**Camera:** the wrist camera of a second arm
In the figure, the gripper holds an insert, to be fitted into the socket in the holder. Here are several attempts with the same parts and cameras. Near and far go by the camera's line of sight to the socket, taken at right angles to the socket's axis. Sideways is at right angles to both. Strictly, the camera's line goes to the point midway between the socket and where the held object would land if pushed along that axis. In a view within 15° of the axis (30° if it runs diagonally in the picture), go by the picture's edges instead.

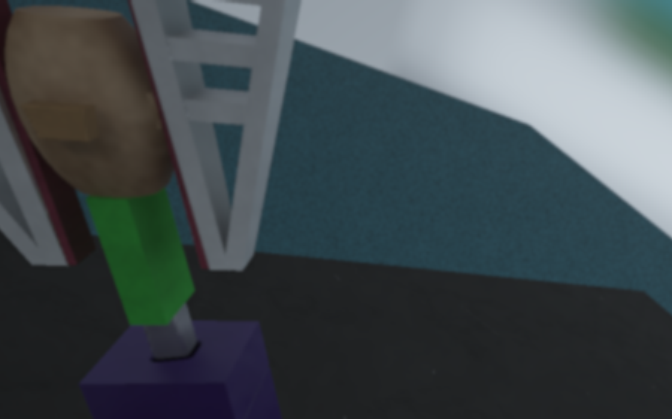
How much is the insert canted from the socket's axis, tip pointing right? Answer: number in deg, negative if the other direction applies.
0.0
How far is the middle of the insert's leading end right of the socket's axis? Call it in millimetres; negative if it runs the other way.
0.0

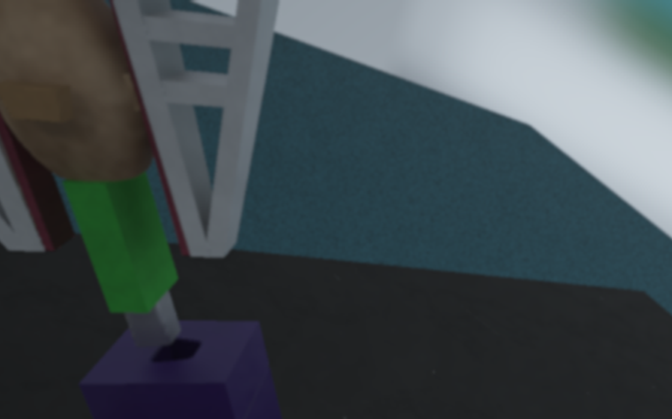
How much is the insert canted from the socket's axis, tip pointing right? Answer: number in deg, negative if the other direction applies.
+0.2
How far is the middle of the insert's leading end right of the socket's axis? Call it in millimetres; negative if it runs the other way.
-1.2

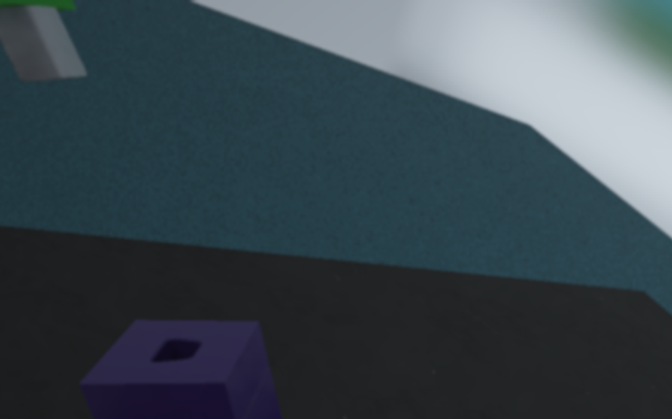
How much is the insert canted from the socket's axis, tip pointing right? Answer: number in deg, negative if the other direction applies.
+8.2
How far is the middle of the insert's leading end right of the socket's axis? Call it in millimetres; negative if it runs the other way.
-2.4
